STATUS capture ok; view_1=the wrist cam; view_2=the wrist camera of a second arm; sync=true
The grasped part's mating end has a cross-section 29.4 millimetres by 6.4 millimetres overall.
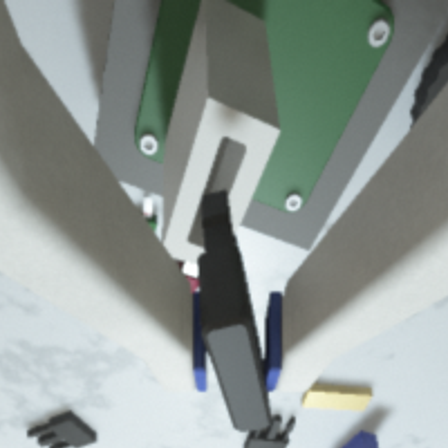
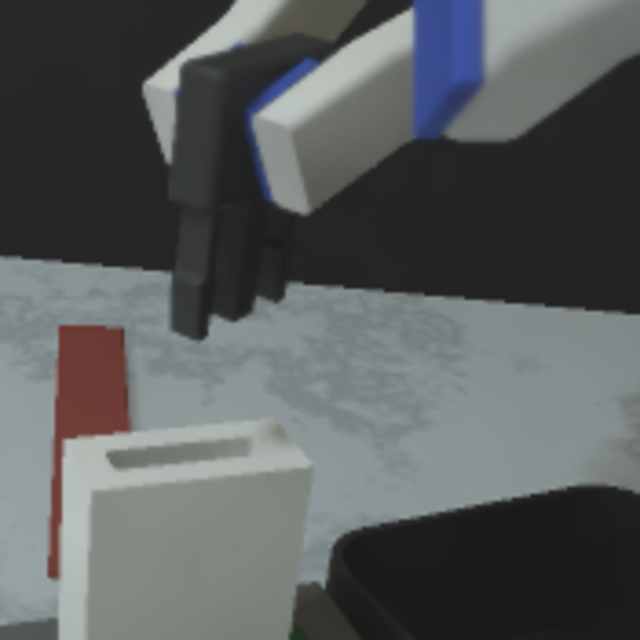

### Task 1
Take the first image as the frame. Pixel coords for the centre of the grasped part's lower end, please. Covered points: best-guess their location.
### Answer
x=225, y=246
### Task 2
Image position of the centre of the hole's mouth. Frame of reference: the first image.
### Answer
x=214, y=197
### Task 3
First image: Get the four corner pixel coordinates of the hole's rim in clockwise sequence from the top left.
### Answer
x=222, y=134, x=248, y=146, x=208, y=249, x=185, y=242
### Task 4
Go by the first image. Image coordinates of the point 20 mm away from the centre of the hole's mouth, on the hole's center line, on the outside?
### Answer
x=216, y=245
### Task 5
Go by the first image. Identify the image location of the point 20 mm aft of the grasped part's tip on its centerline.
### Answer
x=232, y=303
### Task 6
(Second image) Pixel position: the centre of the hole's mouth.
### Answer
x=187, y=452
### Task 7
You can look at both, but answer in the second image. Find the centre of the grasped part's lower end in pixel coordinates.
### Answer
x=228, y=313
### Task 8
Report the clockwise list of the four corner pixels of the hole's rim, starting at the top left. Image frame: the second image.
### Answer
x=103, y=451, x=256, y=435, x=271, y=453, x=114, y=470
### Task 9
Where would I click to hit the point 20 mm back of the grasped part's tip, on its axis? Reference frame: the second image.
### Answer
x=243, y=202
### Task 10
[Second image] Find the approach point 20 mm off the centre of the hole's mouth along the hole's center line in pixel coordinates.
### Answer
x=196, y=353
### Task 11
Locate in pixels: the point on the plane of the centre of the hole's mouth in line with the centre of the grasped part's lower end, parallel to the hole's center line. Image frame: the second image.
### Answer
x=215, y=450
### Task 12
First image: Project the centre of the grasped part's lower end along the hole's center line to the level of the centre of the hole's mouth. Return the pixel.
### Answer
x=222, y=179
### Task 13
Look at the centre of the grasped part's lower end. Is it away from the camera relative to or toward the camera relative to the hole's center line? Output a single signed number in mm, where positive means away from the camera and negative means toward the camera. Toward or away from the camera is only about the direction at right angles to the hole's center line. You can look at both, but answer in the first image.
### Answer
-4.7
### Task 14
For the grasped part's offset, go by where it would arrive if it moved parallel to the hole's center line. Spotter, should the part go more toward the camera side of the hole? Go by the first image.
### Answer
No
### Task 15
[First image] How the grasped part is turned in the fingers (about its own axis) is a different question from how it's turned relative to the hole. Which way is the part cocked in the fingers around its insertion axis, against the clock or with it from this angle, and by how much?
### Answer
Against the clock, 13°
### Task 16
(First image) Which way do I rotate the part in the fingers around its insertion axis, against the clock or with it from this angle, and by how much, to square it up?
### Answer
With the clock, 13°
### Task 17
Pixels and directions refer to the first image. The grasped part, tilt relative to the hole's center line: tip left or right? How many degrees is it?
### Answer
Left, 2 deg
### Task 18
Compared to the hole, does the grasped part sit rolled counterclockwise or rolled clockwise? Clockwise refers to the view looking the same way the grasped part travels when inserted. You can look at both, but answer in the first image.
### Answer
Counterclockwise
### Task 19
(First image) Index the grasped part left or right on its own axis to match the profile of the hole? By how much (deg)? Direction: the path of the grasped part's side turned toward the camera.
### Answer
Right, 34 deg
